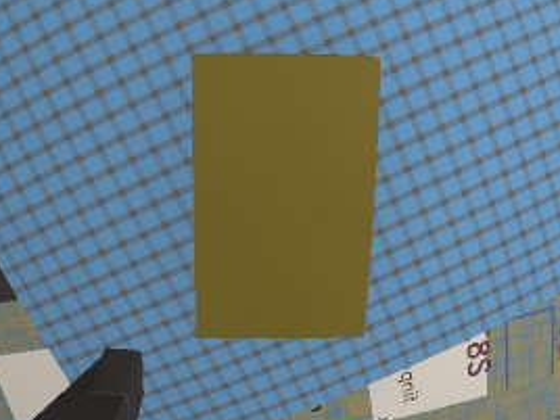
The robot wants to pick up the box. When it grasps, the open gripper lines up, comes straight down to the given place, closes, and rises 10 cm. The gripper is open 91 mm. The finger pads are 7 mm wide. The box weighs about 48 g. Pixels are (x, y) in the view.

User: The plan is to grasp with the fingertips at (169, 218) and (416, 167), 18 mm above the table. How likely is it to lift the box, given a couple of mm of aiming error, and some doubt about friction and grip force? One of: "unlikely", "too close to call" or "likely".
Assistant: likely
